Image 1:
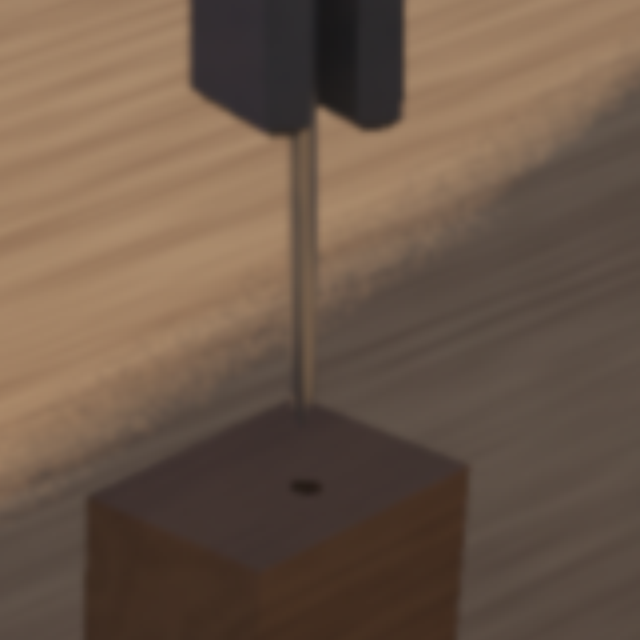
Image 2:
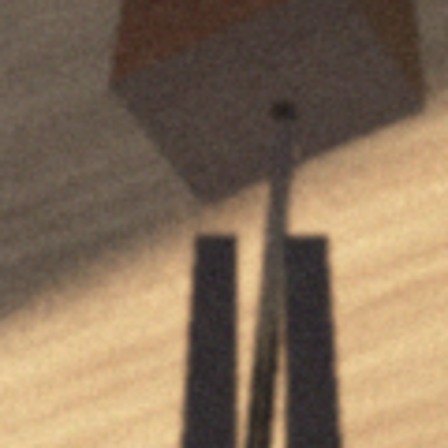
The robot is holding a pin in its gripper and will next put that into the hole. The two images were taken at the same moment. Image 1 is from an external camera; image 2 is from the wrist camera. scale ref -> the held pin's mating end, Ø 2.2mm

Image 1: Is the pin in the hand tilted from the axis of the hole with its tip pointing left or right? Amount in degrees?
2.6° right

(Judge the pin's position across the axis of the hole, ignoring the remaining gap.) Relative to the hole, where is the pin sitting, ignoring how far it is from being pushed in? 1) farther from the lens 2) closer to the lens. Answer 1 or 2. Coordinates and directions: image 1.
1

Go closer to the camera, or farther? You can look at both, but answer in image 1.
Closer.

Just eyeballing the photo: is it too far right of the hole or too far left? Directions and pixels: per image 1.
It's too far left.

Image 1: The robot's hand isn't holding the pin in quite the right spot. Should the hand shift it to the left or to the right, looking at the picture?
It should shift it to the right.
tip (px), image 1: (301, 427)
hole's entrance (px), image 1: (306, 487)
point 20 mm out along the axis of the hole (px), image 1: (320, 242)
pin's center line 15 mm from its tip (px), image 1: (302, 245)
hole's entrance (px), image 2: (283, 111)
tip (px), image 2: (287, 115)
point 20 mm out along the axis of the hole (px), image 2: (281, 262)
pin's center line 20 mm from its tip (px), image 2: (273, 271)
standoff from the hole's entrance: 4 mm
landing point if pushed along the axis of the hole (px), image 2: (287, 90)
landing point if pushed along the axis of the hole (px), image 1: (299, 472)
